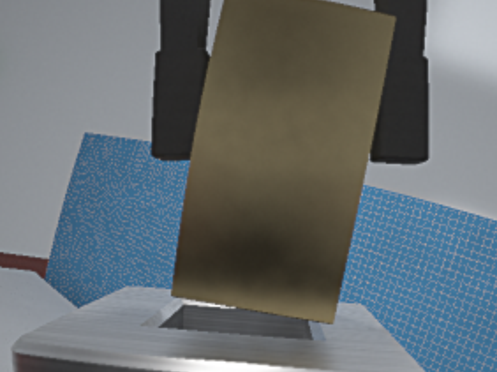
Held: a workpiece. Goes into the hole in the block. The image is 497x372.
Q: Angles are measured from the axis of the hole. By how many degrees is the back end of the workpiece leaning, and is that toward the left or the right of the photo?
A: 5°, toward the right.
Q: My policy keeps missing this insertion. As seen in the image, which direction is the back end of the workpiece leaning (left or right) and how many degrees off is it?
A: Right, 5 degrees
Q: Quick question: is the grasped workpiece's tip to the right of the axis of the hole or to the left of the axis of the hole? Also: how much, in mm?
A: 3 mm right
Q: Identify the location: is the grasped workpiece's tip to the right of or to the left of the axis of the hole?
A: Right
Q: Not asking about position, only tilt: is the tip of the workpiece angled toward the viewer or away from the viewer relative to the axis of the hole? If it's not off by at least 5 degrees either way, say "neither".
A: Away
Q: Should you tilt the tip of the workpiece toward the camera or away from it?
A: toward
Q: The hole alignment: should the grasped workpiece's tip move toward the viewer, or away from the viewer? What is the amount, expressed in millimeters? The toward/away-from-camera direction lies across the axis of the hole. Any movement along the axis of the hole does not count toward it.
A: 2 mm away
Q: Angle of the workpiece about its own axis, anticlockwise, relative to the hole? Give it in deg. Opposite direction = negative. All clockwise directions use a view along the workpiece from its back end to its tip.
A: 0
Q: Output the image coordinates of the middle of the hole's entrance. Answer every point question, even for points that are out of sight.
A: (239, 314)
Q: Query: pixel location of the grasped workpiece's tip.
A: (256, 290)
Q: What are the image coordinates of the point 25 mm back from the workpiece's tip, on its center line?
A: (278, 169)
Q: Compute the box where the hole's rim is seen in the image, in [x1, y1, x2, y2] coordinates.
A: [151, 297, 316, 337]
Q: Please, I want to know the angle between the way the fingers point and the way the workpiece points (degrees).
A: 11
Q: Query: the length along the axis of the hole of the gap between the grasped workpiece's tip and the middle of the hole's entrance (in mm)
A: 6
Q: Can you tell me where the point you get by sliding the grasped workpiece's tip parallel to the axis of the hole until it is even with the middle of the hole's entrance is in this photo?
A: (254, 317)
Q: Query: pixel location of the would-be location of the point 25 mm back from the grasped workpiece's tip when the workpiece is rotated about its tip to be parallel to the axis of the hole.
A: (266, 168)
